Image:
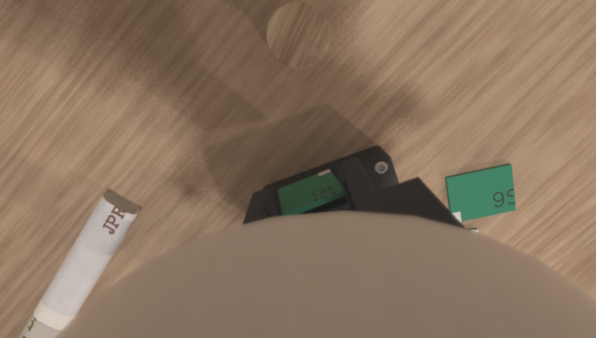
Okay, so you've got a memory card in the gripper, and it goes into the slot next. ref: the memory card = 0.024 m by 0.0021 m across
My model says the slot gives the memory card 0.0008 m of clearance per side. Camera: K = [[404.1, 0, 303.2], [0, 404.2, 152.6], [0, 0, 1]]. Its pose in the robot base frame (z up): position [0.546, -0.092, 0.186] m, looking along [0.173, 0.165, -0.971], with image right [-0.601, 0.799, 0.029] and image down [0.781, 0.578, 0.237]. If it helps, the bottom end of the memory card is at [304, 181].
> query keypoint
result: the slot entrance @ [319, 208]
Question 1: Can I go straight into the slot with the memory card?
Not yet. Tilt the memory card's back end 5 deg left, pivoting on its leading end. Shift the memory card 5 mm right and 14 mm farther from the camera. Then push it straight in.

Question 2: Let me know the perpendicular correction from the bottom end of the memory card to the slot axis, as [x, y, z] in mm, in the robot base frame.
[6.6, 13.5, 0.0]

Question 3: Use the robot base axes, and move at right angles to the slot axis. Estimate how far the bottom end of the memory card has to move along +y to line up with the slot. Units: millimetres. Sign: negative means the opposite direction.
14

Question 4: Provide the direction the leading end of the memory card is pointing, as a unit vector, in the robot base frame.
[0.08, -0.04, -1.00]

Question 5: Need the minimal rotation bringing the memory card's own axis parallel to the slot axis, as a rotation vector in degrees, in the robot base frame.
[3, 5, 0]
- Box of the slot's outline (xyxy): [291, 195, 347, 222]
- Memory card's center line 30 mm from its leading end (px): [313, 203]
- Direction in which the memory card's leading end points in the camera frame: [-0.12, -0.20, 0.97]
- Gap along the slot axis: 1 mm
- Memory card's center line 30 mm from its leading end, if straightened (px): [306, 206]
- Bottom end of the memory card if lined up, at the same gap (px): [319, 209]
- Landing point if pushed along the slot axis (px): [304, 180]
